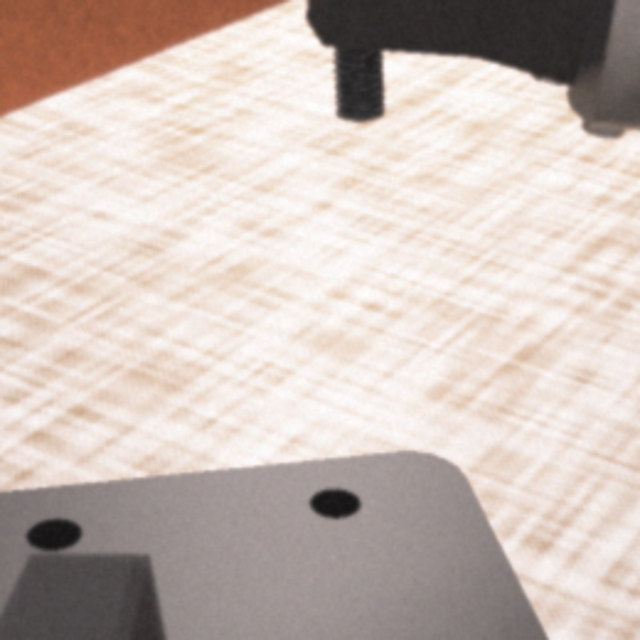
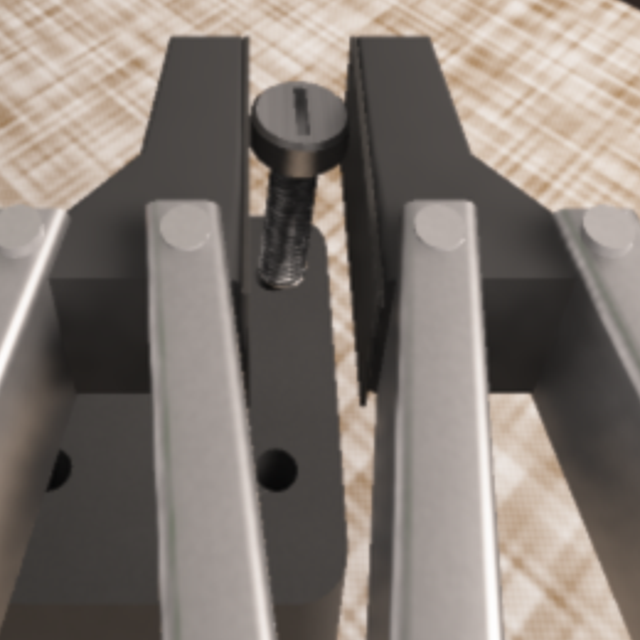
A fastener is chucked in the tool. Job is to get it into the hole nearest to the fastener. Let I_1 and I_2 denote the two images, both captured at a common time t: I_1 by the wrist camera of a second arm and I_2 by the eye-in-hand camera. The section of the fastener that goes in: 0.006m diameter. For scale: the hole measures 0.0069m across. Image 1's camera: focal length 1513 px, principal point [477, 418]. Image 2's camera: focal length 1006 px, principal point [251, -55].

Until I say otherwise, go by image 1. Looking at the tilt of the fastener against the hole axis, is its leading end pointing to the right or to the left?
right
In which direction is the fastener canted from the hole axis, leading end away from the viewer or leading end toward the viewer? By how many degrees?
toward, 3°
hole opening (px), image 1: [335, 503]
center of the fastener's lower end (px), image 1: [360, 114]
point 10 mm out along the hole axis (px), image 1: [337, 441]
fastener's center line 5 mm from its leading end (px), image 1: [358, 72]
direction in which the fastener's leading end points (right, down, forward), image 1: [0.00, 0.87, 0.50]
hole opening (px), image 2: [276, 470]
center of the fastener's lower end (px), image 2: [282, 269]
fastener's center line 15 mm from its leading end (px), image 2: [292, 186]
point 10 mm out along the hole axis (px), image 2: [277, 438]
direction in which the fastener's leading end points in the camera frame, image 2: [-0.06, 0.84, 0.55]
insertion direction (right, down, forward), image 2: [0.00, 0.80, 0.60]
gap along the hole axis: 54.7 mm
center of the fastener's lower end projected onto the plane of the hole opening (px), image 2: [275, 477]
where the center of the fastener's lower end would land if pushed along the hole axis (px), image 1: [344, 503]
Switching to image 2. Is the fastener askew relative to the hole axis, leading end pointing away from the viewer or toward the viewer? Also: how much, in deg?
toward, 4°
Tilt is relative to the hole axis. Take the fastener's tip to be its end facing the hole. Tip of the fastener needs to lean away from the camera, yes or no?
Yes
